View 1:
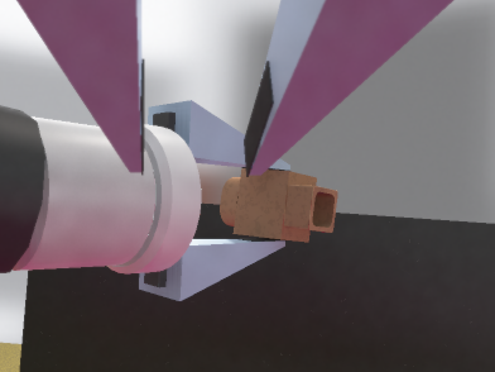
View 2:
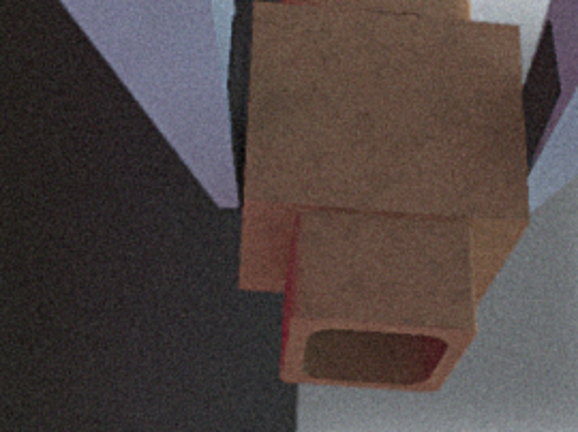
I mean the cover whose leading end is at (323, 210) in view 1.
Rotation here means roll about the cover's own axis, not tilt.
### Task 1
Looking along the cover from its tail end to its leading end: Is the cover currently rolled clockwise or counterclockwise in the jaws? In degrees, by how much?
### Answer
4.4° counterclockwise

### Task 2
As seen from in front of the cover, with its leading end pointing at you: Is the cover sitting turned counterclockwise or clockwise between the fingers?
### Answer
Clockwise

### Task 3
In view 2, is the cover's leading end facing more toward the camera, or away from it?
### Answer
Toward

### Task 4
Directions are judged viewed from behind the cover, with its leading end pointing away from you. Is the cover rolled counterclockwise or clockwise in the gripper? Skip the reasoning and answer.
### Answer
Counterclockwise
